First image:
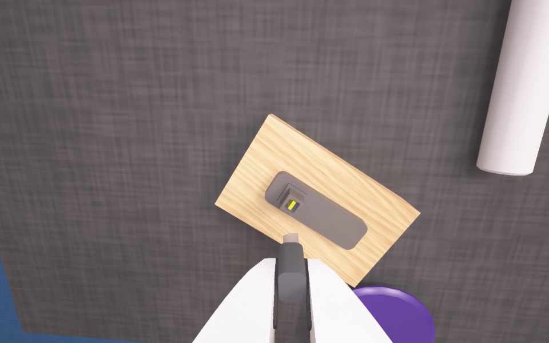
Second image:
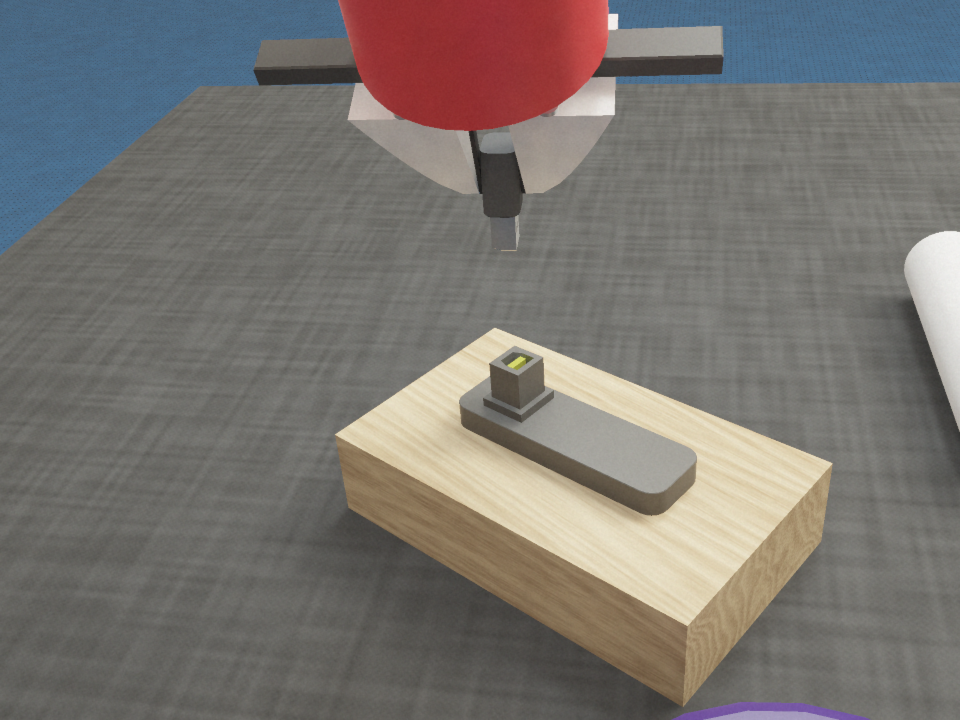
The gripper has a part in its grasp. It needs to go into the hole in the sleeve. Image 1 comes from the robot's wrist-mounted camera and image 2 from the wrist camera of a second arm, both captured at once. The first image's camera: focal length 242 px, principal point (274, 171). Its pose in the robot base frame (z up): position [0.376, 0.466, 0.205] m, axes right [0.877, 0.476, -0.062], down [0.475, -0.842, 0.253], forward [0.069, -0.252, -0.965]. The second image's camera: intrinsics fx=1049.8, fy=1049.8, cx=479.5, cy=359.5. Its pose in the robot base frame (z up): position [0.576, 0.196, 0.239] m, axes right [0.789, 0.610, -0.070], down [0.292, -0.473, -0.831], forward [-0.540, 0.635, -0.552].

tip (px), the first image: (290, 240)
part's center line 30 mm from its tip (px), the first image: (292, 284)
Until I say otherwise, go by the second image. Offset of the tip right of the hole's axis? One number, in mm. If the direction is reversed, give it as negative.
-1
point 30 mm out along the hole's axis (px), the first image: (292, 227)
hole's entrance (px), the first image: (291, 205)
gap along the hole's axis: 41 mm
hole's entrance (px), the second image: (516, 360)
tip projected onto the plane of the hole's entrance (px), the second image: (513, 361)
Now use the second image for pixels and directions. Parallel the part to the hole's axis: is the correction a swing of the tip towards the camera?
yes
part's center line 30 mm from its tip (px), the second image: (500, 148)
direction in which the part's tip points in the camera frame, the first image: [0.05, -0.29, 0.96]
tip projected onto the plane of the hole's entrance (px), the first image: (290, 207)
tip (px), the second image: (505, 243)
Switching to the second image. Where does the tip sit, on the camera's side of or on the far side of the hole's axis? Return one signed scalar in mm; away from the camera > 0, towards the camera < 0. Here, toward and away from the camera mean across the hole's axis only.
-1
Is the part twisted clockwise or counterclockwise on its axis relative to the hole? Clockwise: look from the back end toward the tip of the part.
counterclockwise
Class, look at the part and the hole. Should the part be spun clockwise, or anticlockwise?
clockwise
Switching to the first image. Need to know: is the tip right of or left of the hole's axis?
left
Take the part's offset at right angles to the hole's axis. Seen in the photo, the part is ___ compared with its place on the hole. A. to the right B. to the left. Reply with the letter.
B
